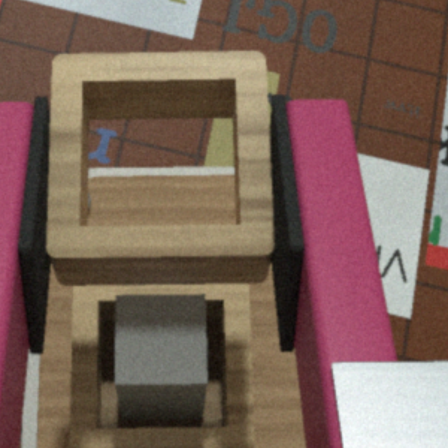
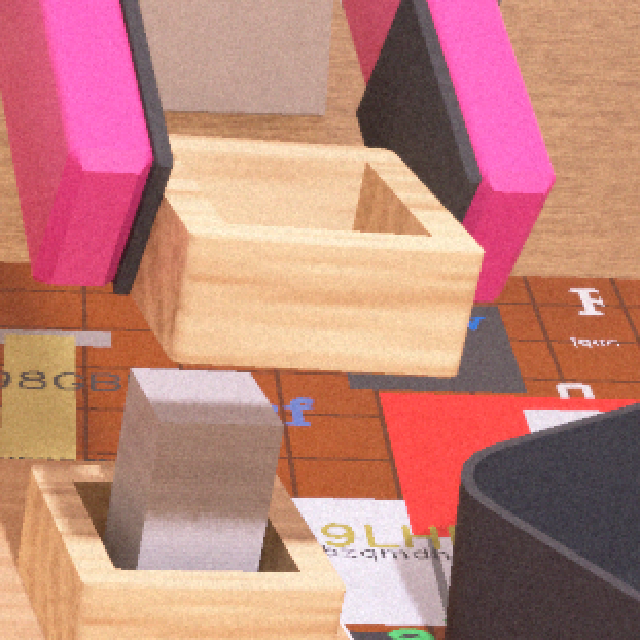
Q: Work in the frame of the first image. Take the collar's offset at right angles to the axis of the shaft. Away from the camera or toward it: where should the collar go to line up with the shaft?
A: Toward it

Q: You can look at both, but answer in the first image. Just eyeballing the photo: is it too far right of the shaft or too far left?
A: It's too far right.

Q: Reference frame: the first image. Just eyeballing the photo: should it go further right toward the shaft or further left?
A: It should go further left.

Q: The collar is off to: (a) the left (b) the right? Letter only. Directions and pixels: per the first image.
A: b
